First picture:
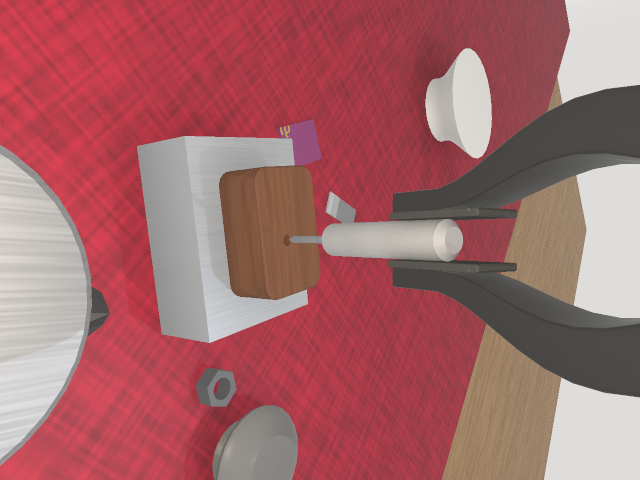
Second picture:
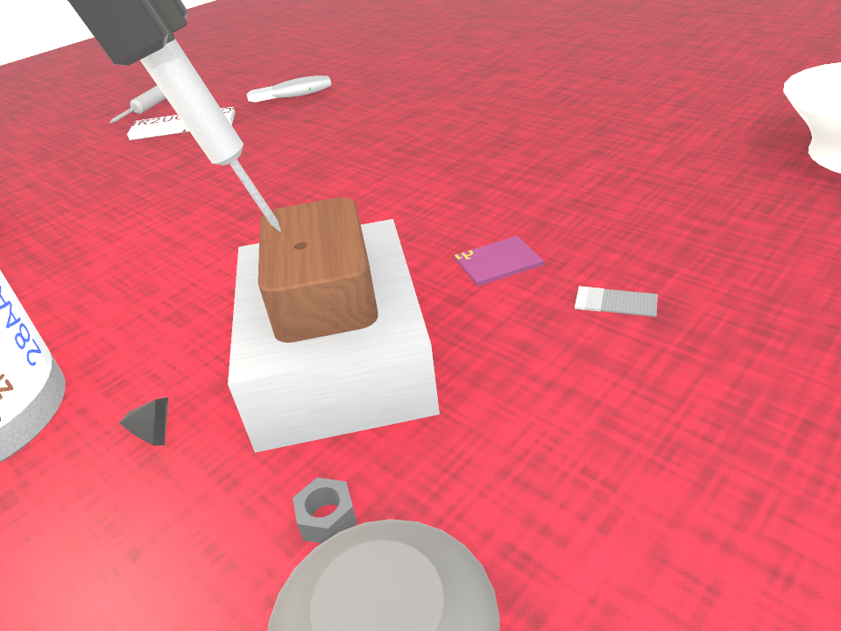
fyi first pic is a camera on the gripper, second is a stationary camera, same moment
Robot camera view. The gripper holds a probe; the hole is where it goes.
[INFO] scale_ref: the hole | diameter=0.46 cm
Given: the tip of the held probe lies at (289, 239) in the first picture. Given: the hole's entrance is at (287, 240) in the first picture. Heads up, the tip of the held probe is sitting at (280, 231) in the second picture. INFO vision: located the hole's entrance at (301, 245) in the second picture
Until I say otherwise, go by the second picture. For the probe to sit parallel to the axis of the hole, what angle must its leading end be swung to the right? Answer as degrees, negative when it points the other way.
-17
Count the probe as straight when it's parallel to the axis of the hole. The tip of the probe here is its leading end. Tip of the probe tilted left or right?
Right
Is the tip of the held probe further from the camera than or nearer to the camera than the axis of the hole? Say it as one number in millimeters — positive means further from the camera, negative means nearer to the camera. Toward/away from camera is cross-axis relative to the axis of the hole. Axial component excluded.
1.6
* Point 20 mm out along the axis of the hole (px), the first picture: (326, 240)
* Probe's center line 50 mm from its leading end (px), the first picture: (373, 239)
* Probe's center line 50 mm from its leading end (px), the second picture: (186, 91)
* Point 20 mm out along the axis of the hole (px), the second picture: (287, 191)
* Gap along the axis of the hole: 5.9 mm
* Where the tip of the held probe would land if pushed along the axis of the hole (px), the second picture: (284, 247)
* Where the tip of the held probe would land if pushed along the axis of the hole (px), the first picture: (278, 239)
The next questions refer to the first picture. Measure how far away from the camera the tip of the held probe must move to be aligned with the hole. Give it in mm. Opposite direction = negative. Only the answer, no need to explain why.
5.4
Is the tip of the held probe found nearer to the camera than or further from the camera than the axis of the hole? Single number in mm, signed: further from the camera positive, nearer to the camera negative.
-5.4
